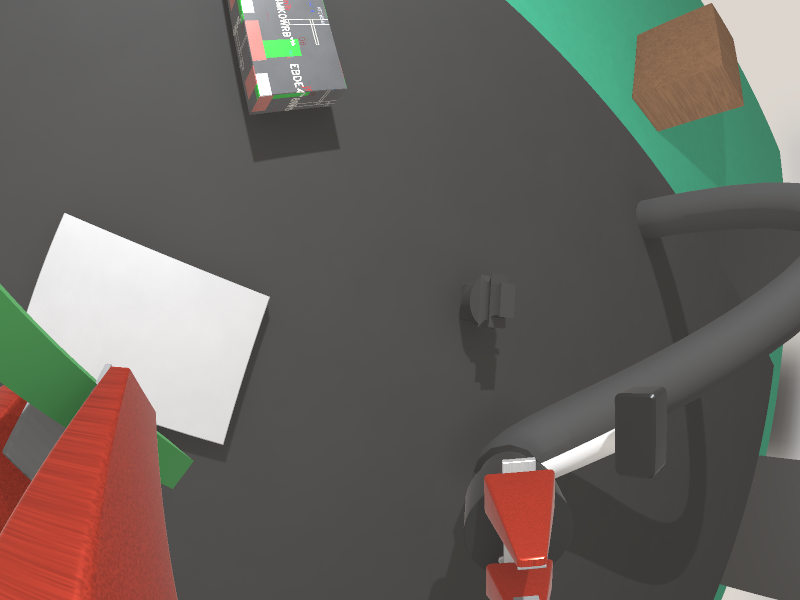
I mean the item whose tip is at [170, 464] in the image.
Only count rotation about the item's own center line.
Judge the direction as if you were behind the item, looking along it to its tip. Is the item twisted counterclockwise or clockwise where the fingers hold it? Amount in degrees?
30° clockwise
